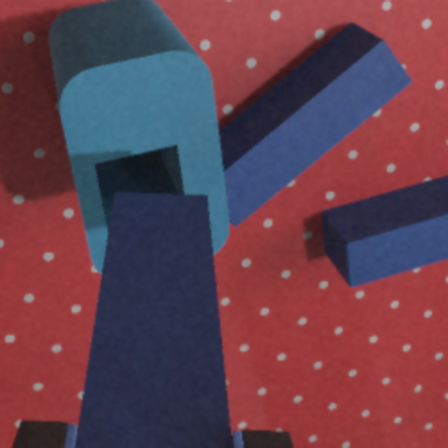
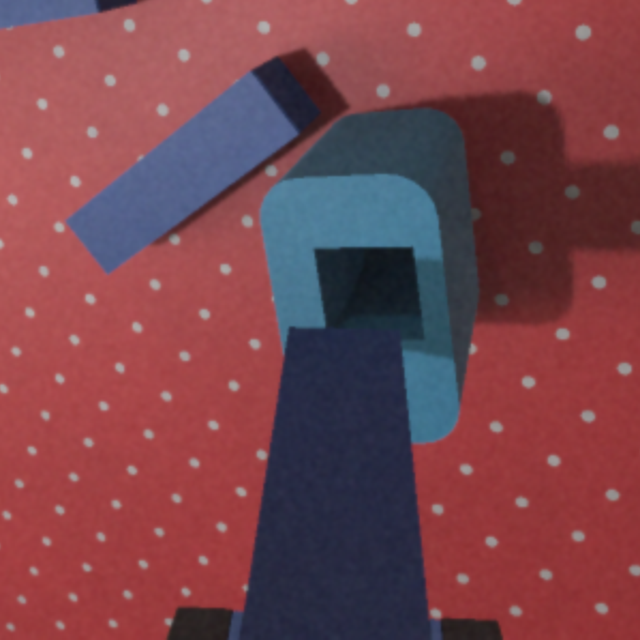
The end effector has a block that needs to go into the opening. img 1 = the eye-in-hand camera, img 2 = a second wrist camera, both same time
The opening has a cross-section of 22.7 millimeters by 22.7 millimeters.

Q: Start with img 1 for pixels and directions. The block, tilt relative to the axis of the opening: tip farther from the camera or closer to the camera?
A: farther
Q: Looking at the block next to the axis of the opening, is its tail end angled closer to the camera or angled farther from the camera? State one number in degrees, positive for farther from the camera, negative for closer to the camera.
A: -4
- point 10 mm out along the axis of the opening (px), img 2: [358, 317]
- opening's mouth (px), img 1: [142, 190]
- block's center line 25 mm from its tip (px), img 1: [158, 311]
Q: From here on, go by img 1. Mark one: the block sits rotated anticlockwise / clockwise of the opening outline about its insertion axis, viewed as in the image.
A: clockwise
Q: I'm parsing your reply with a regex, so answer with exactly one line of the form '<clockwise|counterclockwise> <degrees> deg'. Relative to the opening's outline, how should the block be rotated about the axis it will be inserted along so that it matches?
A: counterclockwise 9 deg
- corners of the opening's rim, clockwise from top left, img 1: [94, 164], [177, 144], [187, 215], [108, 235]
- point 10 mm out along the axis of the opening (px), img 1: [149, 211]
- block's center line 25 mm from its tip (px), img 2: [341, 468]
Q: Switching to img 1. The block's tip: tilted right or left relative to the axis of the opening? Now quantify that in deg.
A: 13 degrees right
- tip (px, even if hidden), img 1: [160, 231]
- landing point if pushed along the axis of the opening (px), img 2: [370, 311]
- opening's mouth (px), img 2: [368, 294]
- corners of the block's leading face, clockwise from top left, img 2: [292, 327], [396, 330], [393, 419], [292, 416]
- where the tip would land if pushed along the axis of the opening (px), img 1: [140, 176]
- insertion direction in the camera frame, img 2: [0.28, -0.27, 0.92]
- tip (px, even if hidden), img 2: [343, 374]
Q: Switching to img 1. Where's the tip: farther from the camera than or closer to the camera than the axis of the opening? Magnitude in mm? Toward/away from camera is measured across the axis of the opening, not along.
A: 4 mm closer
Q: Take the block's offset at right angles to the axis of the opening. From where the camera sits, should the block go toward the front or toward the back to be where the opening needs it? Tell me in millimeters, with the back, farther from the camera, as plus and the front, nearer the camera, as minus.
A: +4 mm
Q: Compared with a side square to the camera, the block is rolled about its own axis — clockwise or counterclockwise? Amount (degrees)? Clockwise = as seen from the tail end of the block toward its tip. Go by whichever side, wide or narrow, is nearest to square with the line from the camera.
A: 1 degree counterclockwise
